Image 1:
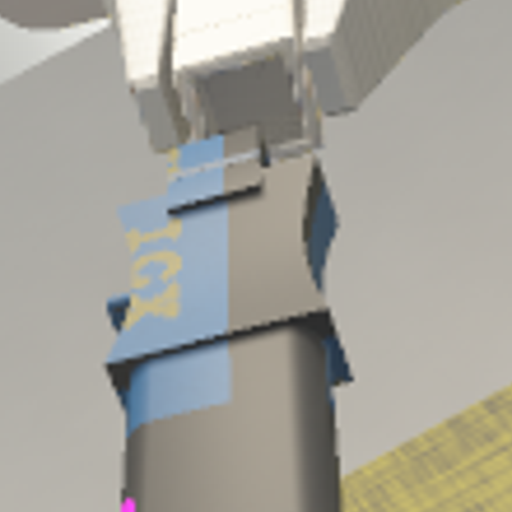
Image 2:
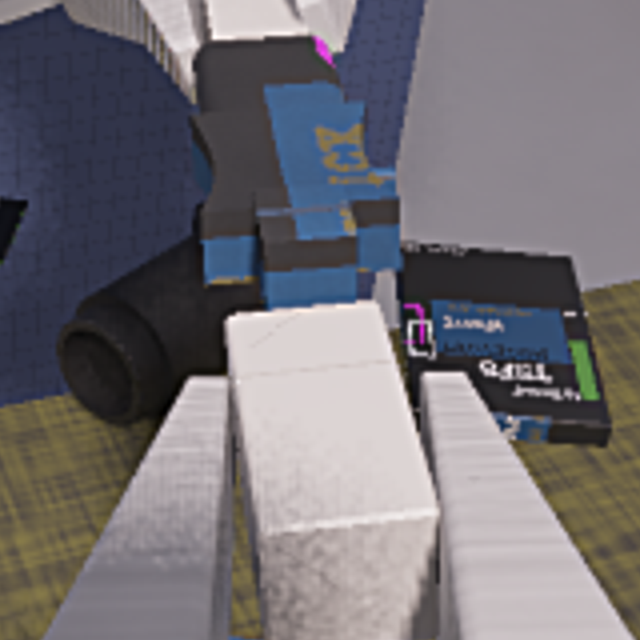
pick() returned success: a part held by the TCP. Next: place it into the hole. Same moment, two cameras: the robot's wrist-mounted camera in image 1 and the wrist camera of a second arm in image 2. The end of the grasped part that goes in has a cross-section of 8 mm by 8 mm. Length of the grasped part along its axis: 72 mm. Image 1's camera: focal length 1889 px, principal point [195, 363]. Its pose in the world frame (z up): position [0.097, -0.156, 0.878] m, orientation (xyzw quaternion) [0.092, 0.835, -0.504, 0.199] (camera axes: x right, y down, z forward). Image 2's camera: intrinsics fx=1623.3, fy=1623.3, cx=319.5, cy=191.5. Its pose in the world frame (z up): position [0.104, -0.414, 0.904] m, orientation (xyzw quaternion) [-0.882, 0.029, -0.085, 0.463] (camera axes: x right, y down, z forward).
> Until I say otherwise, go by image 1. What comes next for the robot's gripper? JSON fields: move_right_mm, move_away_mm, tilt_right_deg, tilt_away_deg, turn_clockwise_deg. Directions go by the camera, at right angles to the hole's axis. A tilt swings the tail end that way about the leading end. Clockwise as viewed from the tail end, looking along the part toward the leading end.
{"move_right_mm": 2.1, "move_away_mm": -0.4, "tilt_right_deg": 0, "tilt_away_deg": -5, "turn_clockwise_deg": 0}
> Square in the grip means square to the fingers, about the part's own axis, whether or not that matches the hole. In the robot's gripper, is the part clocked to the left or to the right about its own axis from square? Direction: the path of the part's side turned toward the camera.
Left
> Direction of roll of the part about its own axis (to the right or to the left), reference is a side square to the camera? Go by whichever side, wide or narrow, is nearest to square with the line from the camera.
Left
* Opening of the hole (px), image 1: [249, 110]
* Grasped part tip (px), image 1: [227, 173]
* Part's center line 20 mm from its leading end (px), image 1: [228, 306]
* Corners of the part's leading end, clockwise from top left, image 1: [169, 147], [258, 122], [284, 198], [197, 221]
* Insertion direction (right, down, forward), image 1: [0.01, -0.53, 0.85]
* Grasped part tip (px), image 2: [311, 279]
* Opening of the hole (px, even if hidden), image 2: [304, 367]
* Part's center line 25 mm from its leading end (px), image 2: [283, 155]
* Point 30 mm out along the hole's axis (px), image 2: [262, 175]
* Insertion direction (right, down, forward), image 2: [0.14, 0.51, -0.85]
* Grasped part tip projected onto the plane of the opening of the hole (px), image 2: [331, 363]
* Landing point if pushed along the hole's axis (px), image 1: [227, 115]
